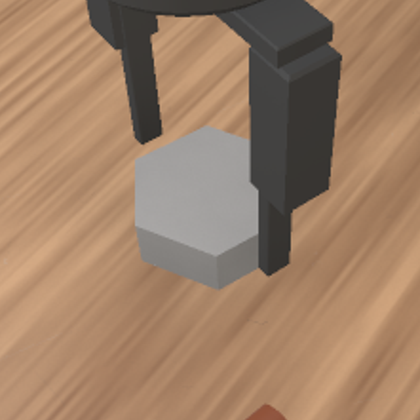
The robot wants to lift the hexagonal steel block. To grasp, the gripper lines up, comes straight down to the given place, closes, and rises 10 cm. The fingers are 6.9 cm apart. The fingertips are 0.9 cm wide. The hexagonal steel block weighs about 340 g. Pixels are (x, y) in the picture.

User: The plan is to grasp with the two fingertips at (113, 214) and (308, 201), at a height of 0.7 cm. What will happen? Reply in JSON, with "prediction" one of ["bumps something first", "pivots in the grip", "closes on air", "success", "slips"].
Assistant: {"prediction": "success"}
